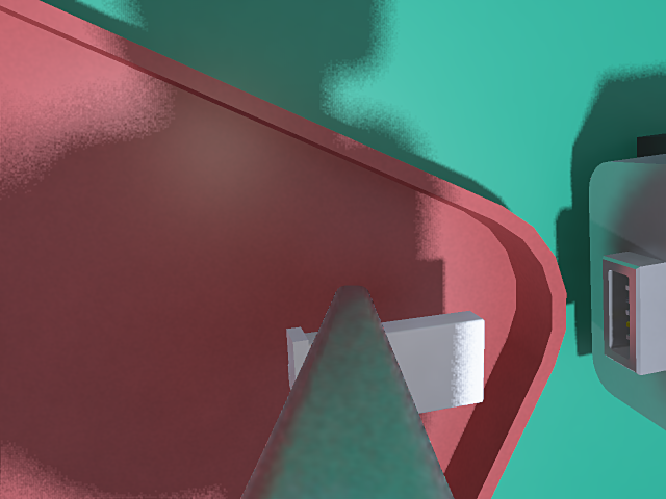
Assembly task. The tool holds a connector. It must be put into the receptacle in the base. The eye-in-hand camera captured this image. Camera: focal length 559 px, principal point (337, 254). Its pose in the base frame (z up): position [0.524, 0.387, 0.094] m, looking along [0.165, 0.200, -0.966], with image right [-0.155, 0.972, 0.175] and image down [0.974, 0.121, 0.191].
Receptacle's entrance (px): (618, 314)
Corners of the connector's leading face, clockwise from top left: (470, 309), (485, 319), (484, 402), (469, 389)
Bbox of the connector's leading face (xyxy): [469, 309, 485, 402]
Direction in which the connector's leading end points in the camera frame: [0.97, -0.10, 0.24]
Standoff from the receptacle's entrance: 23 mm
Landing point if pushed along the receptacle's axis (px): (619, 328)
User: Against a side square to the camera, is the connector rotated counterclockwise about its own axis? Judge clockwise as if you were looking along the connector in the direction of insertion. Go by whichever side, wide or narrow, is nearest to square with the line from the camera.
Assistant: No
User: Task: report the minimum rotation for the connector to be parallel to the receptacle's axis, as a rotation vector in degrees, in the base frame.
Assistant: [5, 1, 4]
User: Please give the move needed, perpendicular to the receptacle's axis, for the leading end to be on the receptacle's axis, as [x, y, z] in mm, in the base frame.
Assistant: [-2.2, -0.6, -0.1]
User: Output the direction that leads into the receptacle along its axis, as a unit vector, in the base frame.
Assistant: [-0.27, 0.96, 0.00]
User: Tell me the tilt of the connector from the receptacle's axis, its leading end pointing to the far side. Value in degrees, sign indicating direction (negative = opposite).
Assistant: 6
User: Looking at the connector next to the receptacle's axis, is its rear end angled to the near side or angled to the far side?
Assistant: Near side
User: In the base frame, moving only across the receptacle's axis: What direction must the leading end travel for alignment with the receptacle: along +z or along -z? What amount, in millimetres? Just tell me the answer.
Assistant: 0 mm
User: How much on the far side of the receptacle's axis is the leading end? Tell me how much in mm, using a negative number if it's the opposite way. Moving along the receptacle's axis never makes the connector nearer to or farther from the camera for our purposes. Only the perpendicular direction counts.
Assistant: 1
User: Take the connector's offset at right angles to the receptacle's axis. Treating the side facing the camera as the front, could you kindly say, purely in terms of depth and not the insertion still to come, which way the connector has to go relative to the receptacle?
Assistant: Toward the front
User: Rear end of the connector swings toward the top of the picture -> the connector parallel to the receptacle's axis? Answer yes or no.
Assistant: No
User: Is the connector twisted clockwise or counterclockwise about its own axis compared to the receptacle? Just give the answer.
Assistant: Clockwise
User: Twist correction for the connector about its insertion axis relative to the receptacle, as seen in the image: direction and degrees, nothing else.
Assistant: counterclockwise 2°
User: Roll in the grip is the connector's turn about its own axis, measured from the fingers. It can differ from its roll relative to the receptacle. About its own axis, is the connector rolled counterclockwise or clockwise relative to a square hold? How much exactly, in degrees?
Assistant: 11° counterclockwise
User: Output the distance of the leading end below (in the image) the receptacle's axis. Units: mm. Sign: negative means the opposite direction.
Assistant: 2
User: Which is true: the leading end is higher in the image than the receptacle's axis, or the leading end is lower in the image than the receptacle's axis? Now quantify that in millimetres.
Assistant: 2 mm lower
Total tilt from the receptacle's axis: 6°
